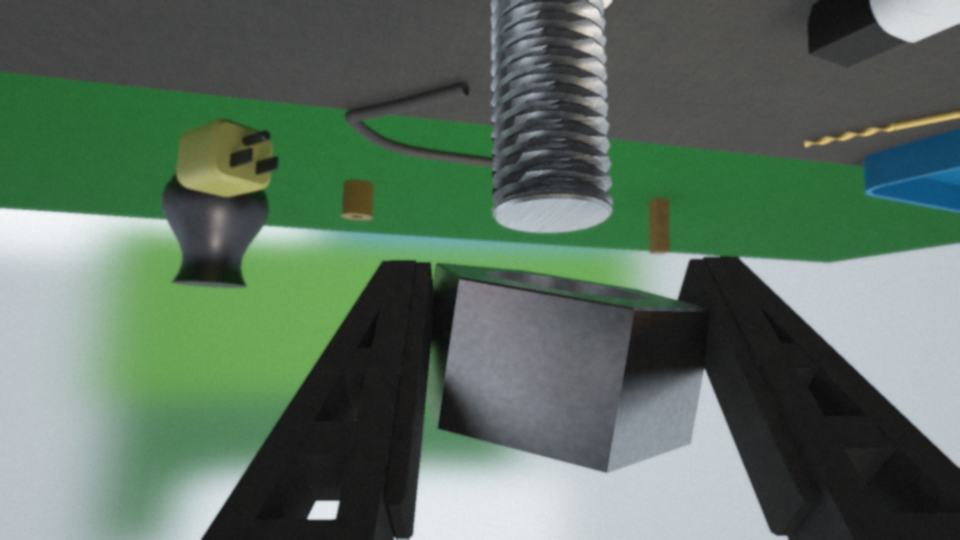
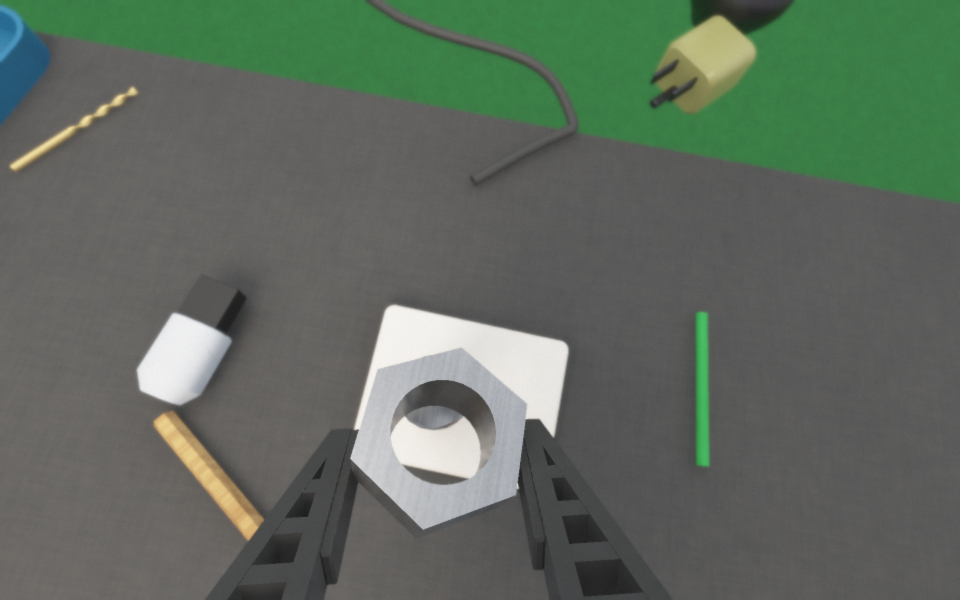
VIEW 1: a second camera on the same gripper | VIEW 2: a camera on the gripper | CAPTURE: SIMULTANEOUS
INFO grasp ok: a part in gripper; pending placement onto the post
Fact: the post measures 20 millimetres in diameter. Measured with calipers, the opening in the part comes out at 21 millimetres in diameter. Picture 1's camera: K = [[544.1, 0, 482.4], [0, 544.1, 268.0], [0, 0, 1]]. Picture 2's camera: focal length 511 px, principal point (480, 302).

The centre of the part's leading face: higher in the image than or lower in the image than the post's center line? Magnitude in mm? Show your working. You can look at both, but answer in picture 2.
Leading end at (434, 450), post at (434, 391)
Gap along the axis ≈ 13.7 mm
Pushed straight on, it lands at (436, 448)
Its miss has a component of 57.0 px toward the bottom of the picture
Scale that way ≈ 4.01 px/mm
Offset = 57.0 / 4.01 = 14.2 mm
So: 14.2 mm lower
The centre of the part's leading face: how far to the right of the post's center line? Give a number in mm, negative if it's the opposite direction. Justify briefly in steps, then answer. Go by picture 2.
Leading end at (434, 450), post at (434, 391)
Gap along the axis ≈ 13.7 mm
Pushed straight on, it lands at (436, 448)
Its miss has a component of 3.6 px to the right
Scale that way ≈ 3.93 px/mm
Offset = 3.6 / 3.93 = 0.9 mm
So: 0.9
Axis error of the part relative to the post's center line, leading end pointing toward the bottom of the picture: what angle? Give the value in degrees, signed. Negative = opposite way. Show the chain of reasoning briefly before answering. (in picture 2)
Leading end at (434, 450)
10 mm back along its center line: (440, 439)
If it were straight, that would be at (433, 452)
The difference has a component of 13.7 px toward the top of the picture
At about 4.98 px/mm, that's 13.7 / 4.98 = 2.8 mm
Its rear end leans asin(2.8 / 10) = 16° that way, so its leading end points toward the bottom of the picture
So: 16
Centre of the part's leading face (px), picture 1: (565, 284)
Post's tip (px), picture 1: (551, 217)
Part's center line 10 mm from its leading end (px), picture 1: (553, 358)
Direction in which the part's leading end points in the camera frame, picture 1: [0.15, -0.99, -0.06]
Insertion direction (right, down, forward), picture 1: [0.01, -0.98, 0.21]
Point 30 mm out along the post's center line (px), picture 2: (429, 381)
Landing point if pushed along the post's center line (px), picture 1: (562, 186)
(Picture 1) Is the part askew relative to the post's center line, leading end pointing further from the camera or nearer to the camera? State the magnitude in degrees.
15 degrees nearer
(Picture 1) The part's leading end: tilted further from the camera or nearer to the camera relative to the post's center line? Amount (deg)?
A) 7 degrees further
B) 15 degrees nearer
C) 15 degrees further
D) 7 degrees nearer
B
